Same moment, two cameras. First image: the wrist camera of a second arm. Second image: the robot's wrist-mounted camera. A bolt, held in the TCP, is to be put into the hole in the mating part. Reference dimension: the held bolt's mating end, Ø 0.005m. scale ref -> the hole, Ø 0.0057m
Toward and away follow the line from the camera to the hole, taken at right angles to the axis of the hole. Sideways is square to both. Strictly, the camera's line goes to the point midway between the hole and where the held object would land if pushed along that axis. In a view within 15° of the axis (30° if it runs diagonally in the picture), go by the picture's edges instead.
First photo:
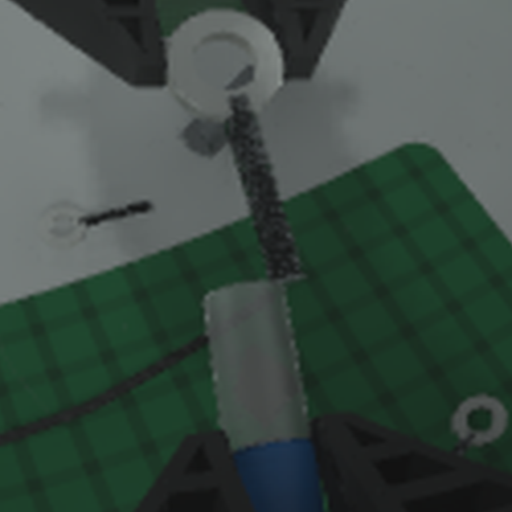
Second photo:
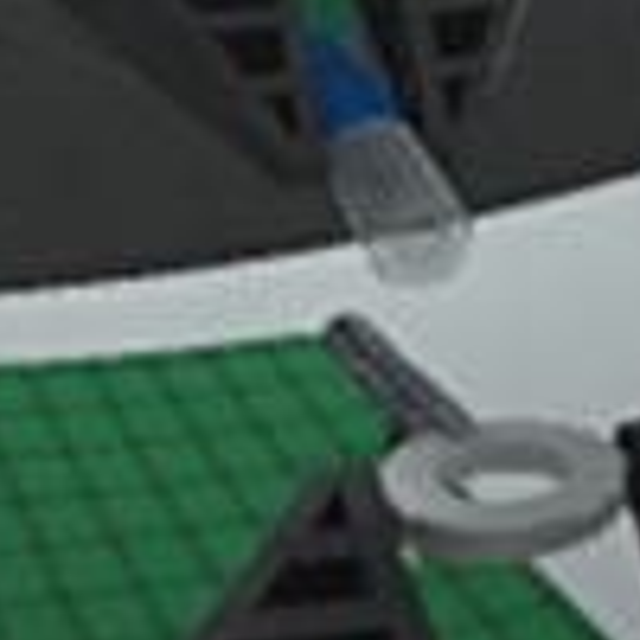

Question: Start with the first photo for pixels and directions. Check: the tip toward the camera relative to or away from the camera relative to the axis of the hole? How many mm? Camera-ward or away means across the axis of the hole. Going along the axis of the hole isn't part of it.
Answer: away, 8.9 mm
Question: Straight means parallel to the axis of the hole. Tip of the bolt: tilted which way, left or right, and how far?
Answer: 5° to the right
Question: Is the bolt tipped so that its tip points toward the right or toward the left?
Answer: Its tip points toward the right.
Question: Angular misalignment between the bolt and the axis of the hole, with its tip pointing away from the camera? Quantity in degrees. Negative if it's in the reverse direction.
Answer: 10
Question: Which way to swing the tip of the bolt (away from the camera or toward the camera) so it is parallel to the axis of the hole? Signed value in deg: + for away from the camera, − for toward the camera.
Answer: -10
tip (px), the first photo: (287,282)
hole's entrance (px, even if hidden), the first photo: (243,293)
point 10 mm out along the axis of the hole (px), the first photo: (231,225)
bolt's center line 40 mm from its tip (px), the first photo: (214,35)
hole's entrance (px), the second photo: (423,247)
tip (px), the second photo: (344,333)
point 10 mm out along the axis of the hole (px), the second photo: (452,295)
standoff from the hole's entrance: 3.3 mm
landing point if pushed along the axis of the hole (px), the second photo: (337,316)
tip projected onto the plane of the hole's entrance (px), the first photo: (291,303)
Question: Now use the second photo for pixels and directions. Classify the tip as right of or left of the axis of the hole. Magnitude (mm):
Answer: left, 10.1 mm
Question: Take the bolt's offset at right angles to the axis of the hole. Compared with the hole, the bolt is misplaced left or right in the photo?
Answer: Left
